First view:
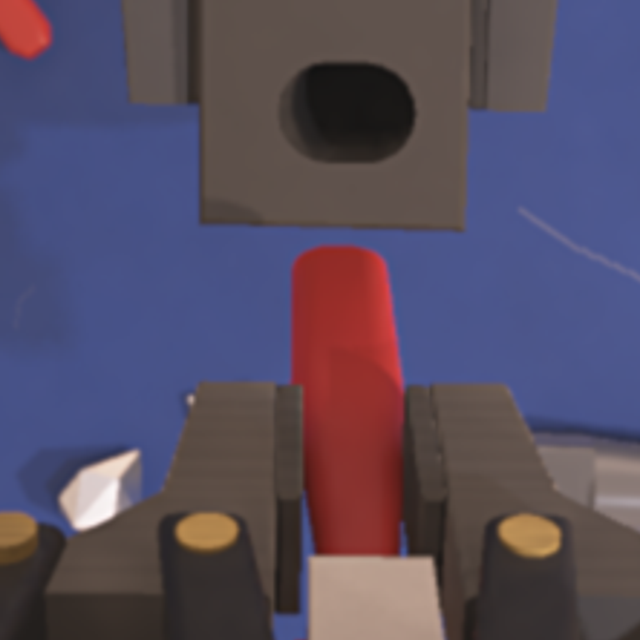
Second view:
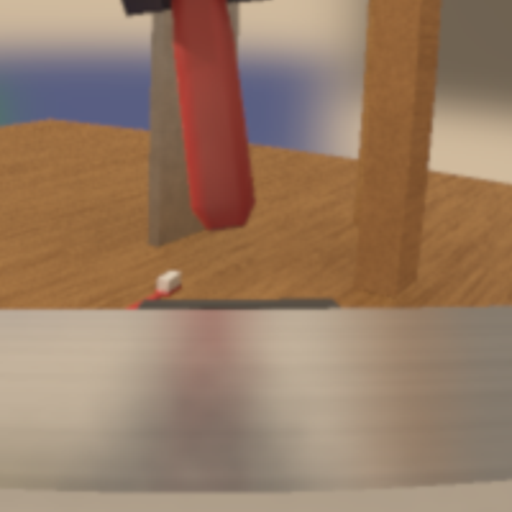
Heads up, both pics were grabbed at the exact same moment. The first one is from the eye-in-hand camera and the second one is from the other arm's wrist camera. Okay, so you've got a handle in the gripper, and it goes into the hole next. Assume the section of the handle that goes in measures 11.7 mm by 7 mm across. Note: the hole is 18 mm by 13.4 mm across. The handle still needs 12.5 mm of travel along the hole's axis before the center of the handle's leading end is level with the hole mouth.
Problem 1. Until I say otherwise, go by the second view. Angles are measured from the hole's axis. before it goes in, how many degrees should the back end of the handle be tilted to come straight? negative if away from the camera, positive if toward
+12°
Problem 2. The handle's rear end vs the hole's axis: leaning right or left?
Left
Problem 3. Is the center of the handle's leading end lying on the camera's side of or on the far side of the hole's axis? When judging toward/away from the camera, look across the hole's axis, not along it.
Far side
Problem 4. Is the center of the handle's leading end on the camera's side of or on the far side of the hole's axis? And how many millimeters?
Far side, 17 mm
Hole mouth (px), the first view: [346, 113]
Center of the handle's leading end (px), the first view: [338, 260]
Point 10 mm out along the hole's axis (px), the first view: [340, 122]
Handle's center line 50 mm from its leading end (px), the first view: [352, 482]
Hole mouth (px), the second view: [229, 314]
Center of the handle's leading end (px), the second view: [226, 228]
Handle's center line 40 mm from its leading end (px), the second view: [201, 22]
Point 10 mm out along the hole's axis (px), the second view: [229, 252]
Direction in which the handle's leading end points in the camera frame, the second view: [0.11, 0.99, -0.10]
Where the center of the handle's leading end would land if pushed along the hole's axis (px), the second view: [226, 297]
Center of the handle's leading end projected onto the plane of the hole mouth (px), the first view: [345, 240]
